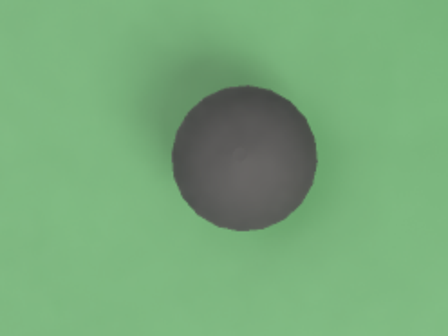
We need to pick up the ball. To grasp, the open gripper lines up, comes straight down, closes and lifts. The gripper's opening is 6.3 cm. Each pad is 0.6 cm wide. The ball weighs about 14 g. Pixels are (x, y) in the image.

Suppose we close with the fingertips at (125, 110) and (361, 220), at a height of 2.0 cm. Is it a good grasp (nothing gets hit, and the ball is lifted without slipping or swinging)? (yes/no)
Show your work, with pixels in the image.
Way in: clear.
The fingers overlap it by 1.5 cm from their tips.
Width at the pads: 3.3 cm
Once gripped, the pads press on it about 10° from head-on.
Weight: about 14 g
Center of mass: (244, 158), 0.2 cm horizontally from the middle of where it's gripped
The pads can hold that.
Answer: yes
